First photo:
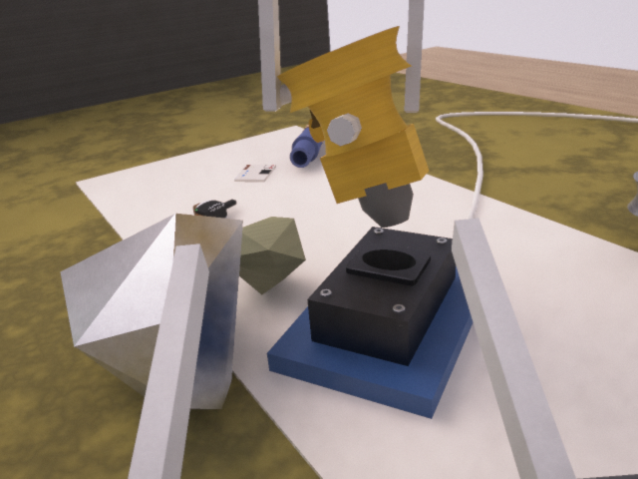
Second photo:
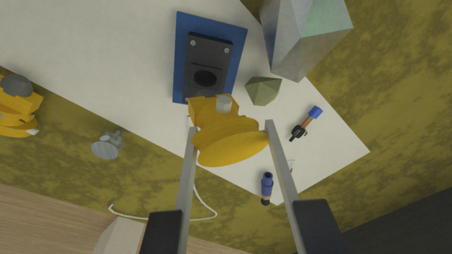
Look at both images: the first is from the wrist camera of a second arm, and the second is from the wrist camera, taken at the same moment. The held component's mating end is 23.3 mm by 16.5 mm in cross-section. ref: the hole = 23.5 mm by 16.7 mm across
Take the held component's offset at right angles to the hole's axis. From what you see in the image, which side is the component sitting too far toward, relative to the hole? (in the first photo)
The right

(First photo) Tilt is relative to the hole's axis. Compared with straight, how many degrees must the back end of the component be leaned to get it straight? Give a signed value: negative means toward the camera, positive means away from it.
-12°

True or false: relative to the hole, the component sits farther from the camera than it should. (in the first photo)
True

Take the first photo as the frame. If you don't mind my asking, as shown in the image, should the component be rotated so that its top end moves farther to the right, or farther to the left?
Its top end should move 18° farther to the right.

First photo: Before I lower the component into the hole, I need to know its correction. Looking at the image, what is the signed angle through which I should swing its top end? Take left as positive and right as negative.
-18°

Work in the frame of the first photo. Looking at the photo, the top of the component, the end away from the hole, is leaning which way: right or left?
left
